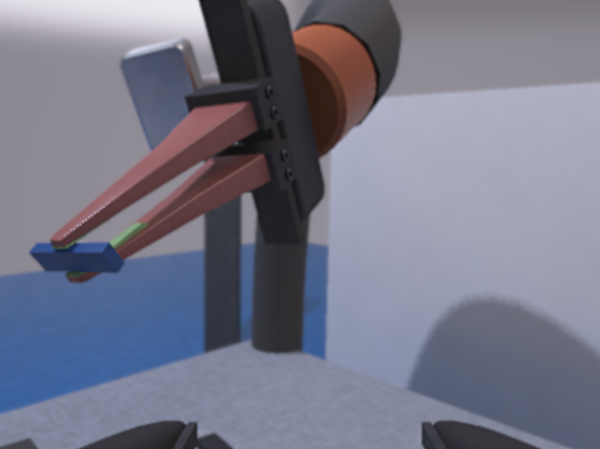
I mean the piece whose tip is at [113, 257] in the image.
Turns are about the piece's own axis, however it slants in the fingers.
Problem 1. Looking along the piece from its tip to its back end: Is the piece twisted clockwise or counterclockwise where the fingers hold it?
counterclockwise
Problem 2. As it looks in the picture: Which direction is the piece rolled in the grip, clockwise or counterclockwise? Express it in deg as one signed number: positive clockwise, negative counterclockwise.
-17
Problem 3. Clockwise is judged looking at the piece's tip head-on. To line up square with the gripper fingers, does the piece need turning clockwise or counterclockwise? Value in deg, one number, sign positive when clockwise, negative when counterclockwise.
17
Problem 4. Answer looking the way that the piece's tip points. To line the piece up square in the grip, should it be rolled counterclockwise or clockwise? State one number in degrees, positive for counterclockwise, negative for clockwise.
17
